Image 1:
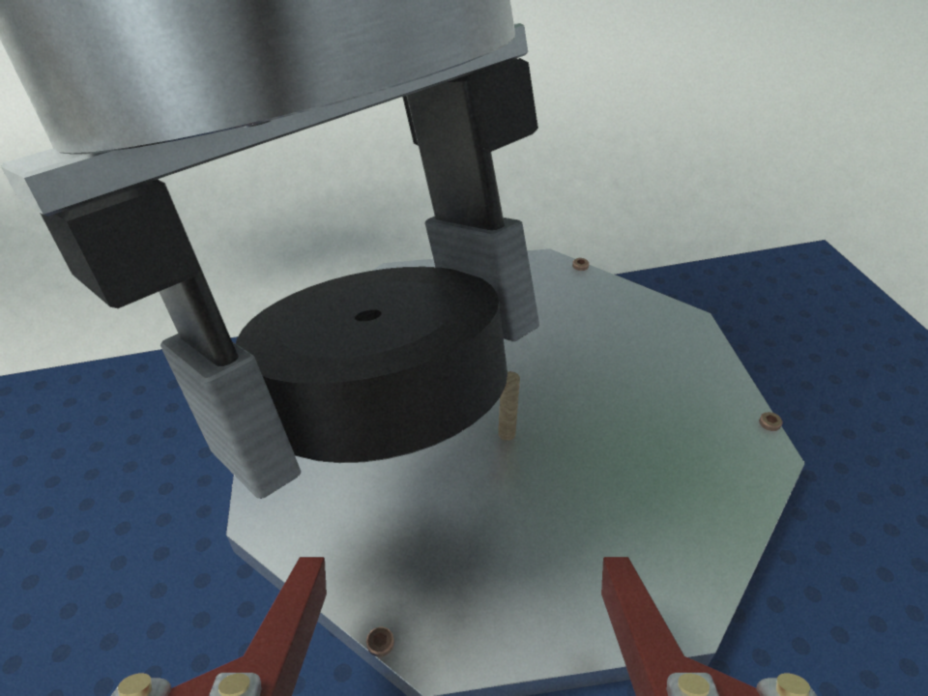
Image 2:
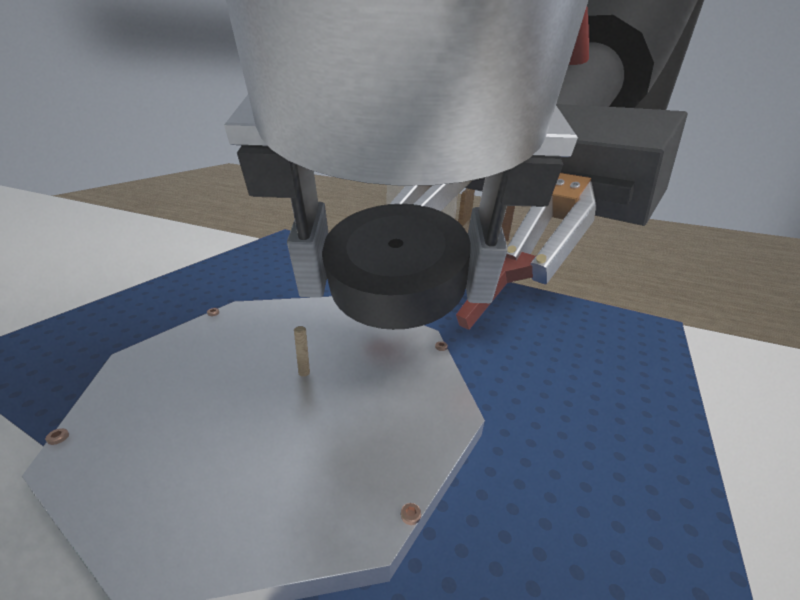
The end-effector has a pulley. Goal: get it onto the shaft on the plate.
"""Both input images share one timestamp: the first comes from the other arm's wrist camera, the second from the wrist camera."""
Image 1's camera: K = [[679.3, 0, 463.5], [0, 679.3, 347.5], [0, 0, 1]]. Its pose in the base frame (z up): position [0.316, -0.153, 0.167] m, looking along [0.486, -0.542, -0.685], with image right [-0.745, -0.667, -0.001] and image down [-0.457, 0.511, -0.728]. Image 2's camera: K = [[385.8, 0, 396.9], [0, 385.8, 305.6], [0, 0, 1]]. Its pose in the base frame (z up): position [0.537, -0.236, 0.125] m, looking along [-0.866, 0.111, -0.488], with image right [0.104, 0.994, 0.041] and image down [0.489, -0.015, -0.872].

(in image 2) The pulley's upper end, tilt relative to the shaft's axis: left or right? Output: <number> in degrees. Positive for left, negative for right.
6.9
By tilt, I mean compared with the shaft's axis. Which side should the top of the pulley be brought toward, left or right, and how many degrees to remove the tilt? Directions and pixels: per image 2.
Right, 6.9°
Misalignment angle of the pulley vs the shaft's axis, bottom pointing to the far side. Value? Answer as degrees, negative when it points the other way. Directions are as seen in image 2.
16.3
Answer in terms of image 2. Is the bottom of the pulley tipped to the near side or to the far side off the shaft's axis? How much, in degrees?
far side, 16.3°
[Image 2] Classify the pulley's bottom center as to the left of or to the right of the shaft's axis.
right
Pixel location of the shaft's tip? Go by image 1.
(510, 376)
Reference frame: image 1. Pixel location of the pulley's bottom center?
(384, 388)
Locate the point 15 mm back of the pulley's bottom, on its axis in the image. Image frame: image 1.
(370, 327)
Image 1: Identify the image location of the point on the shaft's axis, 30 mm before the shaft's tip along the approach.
(516, 291)
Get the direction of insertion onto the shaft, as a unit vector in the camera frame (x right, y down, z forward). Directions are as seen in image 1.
[0.00, 0.73, 0.69]
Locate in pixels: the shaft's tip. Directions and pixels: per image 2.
(299, 328)
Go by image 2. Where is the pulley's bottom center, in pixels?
(397, 279)
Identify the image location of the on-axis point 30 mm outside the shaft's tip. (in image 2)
(293, 264)
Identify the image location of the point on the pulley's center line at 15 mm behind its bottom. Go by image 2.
(396, 249)
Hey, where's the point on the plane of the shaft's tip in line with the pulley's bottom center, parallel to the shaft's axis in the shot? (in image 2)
(395, 331)
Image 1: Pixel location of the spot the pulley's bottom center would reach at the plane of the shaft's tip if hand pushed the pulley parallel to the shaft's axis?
(392, 458)
